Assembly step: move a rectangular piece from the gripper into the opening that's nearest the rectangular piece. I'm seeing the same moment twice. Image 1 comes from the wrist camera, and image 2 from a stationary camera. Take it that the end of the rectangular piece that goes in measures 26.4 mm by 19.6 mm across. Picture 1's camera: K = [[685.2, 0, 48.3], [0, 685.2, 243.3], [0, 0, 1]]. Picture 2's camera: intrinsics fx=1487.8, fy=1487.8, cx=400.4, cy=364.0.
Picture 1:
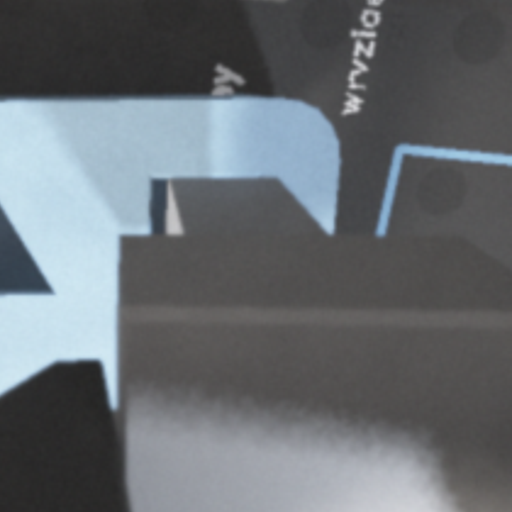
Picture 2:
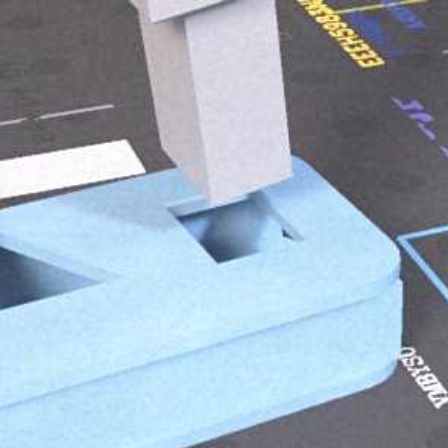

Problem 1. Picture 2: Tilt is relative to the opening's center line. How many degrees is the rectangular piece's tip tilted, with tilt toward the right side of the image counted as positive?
4°
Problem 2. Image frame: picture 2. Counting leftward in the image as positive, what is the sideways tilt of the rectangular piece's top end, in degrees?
4°
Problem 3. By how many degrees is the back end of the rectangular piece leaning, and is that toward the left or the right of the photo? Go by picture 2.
4°, toward the left.
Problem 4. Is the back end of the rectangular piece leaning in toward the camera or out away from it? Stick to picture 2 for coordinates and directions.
toward
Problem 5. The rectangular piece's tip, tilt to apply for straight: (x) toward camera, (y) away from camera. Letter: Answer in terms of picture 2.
x
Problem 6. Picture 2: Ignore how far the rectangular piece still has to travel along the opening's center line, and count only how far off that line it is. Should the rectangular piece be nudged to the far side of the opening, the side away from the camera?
No
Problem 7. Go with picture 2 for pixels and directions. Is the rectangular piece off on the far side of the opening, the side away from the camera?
Yes
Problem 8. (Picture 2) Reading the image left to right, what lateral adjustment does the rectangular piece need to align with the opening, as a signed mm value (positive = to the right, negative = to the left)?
+1.4 mm
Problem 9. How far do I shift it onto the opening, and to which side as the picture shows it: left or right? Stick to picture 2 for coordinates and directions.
1.4 mm to the right
